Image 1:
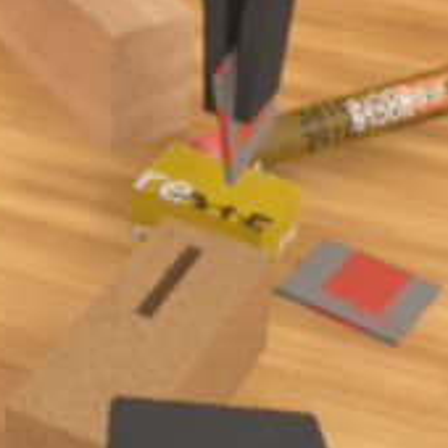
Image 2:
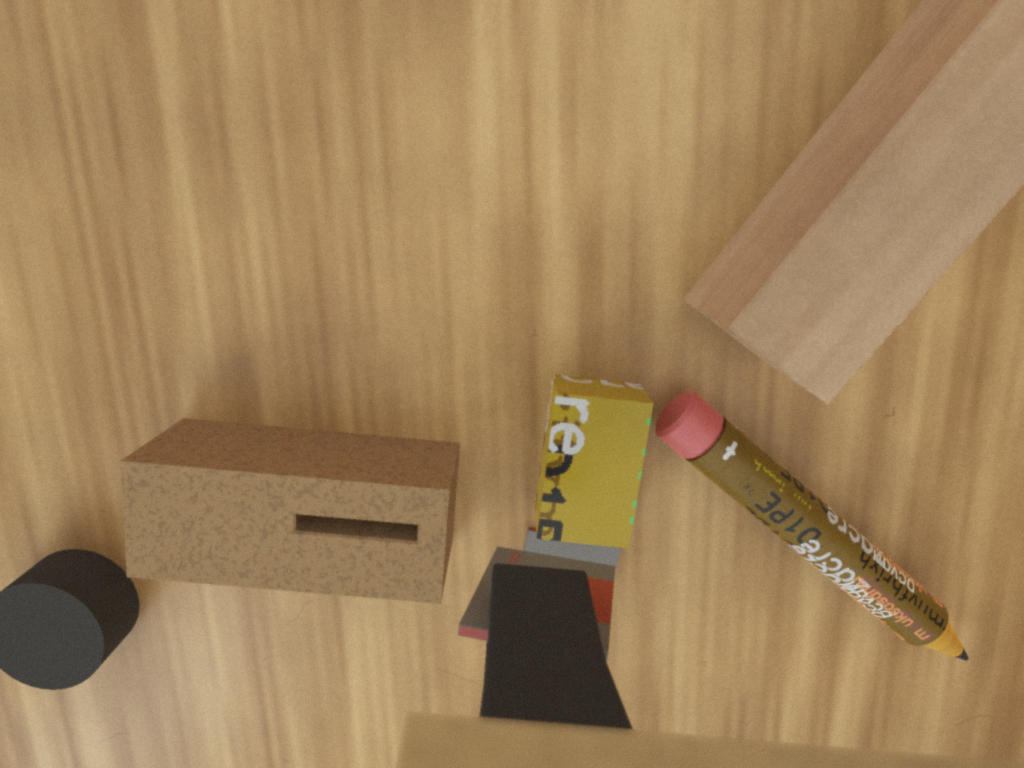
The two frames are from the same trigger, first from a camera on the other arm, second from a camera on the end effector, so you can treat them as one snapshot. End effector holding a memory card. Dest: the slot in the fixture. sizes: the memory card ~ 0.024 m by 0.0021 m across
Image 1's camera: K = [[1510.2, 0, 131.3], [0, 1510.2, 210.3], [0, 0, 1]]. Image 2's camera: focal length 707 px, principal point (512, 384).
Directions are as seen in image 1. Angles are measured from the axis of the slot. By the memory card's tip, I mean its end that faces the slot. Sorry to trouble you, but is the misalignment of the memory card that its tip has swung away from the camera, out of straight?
Yes

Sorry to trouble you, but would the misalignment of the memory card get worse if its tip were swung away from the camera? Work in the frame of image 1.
Yes

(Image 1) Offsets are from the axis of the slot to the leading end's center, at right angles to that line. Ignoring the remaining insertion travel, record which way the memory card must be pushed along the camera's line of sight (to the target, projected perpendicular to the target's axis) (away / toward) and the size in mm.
Toward, 38 mm

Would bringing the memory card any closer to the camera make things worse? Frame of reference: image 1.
No

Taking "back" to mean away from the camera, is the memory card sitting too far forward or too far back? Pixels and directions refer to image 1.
too far back

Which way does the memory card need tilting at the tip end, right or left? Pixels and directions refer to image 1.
Left

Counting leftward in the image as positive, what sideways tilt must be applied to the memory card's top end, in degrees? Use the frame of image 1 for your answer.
-8°

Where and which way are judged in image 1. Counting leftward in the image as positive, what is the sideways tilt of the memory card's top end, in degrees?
8°

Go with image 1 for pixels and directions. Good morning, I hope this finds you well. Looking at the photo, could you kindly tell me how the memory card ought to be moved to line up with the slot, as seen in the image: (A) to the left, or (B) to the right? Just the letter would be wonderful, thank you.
A

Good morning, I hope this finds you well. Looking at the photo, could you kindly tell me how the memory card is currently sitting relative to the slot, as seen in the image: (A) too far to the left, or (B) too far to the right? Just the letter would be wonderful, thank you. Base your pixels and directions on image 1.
B

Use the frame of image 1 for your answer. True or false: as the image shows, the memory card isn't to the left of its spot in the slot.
True
